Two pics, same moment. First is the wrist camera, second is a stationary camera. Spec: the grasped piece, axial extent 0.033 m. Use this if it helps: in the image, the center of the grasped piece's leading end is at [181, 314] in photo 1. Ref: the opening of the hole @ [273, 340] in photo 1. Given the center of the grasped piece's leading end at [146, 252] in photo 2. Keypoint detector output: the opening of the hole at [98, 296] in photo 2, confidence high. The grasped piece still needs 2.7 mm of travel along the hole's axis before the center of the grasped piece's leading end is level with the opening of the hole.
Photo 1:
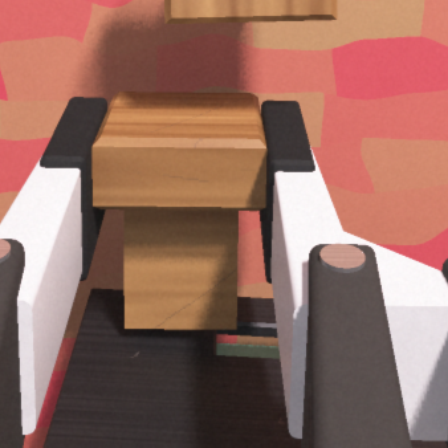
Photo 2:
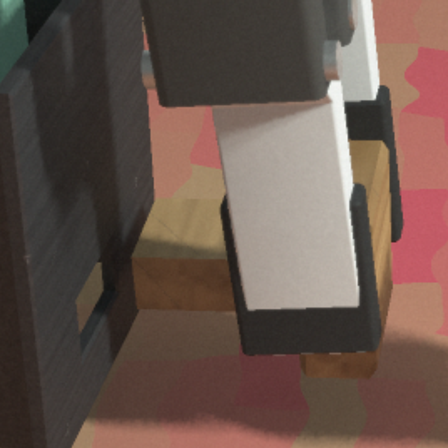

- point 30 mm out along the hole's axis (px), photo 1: [287, 156]
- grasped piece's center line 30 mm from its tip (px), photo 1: [183, 132]
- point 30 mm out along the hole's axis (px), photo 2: [320, 313]
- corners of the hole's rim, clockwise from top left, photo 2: [113, 234], [118, 291], [83, 360], [77, 301]
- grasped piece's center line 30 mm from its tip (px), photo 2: [360, 257]
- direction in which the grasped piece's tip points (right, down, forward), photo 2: [-1.00, -0.03, 0.08]
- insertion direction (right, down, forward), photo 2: [-0.99, -0.08, 0.10]
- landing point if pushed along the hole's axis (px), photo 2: [127, 251]
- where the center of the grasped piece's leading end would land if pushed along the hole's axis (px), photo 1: [180, 330]
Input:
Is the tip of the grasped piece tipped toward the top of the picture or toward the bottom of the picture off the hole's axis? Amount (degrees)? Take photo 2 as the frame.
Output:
down, 2.8°
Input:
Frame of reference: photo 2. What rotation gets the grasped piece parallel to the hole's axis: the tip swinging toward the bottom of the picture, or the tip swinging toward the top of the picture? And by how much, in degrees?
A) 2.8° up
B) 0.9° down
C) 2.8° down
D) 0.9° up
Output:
A
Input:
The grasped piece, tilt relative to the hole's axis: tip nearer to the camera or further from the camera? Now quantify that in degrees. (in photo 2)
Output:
nearer, 1.7°
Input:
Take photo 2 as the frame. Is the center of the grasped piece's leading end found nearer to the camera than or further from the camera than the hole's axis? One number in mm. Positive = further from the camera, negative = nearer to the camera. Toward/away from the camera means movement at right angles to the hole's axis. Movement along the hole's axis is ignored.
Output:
13.3
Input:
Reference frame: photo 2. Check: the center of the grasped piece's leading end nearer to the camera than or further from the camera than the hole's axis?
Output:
further
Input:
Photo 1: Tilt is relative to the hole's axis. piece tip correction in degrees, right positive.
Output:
-2.8
